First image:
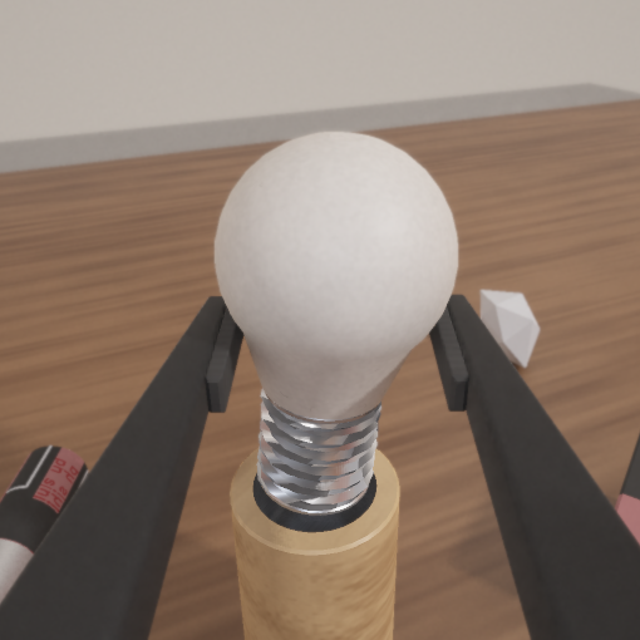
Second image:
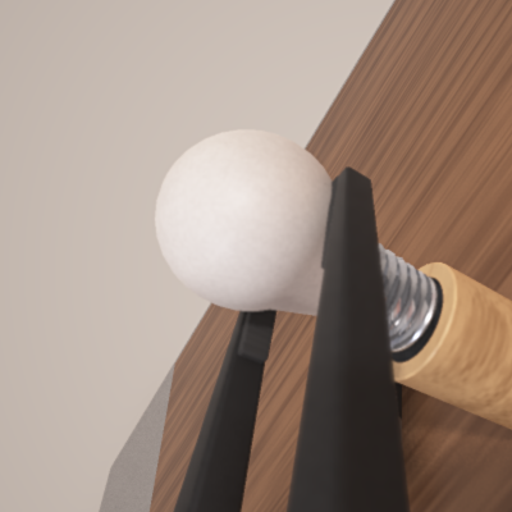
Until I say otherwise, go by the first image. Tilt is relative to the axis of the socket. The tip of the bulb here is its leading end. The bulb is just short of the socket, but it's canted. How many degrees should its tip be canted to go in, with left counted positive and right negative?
-6°

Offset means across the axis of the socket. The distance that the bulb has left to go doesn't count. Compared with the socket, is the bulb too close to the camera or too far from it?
Too far
